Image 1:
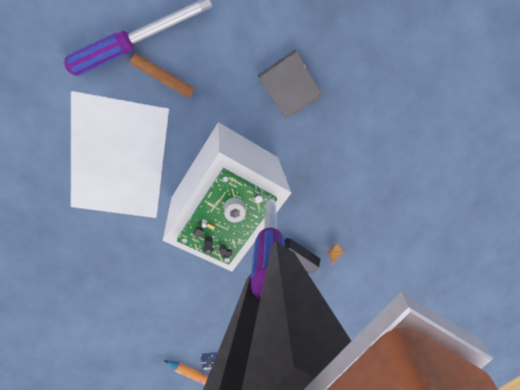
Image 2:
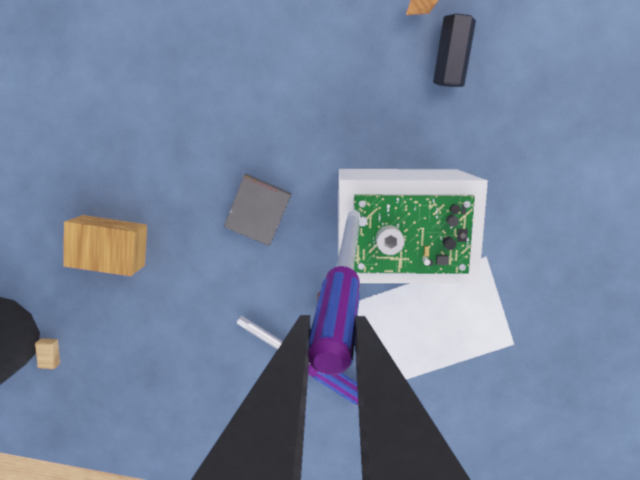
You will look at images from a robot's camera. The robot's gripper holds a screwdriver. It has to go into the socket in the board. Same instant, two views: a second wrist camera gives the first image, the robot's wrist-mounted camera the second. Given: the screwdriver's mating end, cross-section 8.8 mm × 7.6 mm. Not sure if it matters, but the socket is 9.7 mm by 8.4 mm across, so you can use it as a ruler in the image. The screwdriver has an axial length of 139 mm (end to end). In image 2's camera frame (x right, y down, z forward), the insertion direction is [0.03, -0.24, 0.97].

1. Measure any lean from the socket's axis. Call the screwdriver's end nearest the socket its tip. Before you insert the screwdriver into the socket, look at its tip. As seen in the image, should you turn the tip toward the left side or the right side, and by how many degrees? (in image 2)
The left side, 6 degrees

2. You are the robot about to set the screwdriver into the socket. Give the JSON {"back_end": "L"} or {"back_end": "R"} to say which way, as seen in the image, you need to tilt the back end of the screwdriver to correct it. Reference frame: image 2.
{"back_end": "R"}

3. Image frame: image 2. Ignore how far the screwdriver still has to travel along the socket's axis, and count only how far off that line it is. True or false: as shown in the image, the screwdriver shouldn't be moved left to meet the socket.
True

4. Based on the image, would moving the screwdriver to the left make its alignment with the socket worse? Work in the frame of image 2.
Yes

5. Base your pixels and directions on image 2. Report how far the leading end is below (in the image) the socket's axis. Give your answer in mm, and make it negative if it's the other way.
-18.6

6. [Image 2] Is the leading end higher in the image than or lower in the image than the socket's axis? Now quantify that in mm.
18.6 mm higher

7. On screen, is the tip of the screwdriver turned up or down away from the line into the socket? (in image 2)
up

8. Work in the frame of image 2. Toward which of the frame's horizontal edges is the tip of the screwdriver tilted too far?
Toward the top edge
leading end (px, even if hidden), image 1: [270, 203]
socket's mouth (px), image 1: [235, 213]
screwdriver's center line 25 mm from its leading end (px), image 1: [270, 213]
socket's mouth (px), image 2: [390, 242]
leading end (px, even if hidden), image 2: [353, 215]
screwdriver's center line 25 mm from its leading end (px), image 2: [351, 232]
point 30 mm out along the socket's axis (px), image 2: [396, 254]
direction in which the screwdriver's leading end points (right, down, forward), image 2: [0.13, -0.45, 0.88]
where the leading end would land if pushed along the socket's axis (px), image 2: [353, 214]
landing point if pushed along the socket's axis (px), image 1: [270, 200]

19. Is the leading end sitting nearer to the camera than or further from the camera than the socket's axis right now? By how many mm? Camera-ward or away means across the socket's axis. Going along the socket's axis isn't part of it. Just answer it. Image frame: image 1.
6.1 mm nearer

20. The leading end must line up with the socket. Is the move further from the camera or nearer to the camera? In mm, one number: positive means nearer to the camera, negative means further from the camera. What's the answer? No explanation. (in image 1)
-6.1

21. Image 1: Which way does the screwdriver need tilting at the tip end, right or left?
Left

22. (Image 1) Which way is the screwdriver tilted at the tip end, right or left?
Right
